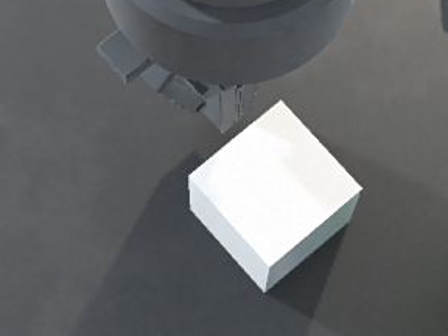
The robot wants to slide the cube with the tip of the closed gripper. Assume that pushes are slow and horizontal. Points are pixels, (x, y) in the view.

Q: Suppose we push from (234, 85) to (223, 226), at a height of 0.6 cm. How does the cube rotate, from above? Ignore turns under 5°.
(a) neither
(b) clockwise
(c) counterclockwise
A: c
